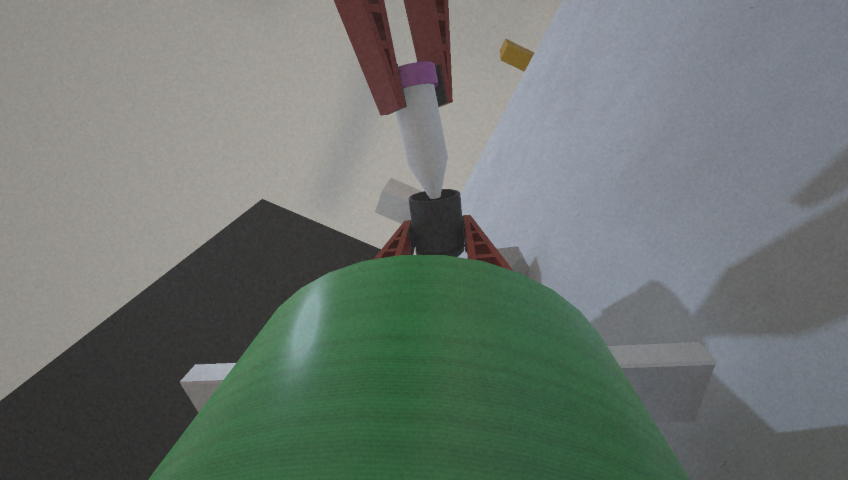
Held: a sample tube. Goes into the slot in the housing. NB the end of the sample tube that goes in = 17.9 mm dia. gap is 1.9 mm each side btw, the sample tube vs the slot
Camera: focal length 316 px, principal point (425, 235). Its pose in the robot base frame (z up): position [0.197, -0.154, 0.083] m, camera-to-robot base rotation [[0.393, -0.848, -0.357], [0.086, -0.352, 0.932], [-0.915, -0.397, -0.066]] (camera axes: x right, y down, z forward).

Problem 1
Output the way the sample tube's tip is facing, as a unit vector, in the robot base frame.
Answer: [-0.81, -0.09, -0.59]
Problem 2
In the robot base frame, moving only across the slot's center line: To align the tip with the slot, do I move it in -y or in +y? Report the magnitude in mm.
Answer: 8.0 mm +y
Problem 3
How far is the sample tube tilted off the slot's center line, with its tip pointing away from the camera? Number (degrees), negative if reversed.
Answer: -5
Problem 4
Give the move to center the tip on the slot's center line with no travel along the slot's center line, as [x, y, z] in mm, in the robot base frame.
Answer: [-0.5, 8.0, 0.9]
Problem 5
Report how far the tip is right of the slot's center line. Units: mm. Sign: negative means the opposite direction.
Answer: +0.4
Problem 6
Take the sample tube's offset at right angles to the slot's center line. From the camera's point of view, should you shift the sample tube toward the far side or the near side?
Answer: The far side
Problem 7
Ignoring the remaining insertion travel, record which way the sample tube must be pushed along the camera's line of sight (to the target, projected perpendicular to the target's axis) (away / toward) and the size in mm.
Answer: Away, 8.0 mm
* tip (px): (435, 197)
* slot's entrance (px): (434, 194)
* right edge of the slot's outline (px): (457, 192)
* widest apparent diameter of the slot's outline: 46 px
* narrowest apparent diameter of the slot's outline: 10 px
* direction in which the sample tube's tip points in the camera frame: [0.21, 0.95, 0.25]
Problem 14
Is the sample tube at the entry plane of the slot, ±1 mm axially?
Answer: yes
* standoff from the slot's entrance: 0.5 mm
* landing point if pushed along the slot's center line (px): (435, 198)
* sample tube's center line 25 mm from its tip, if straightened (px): (429, 139)
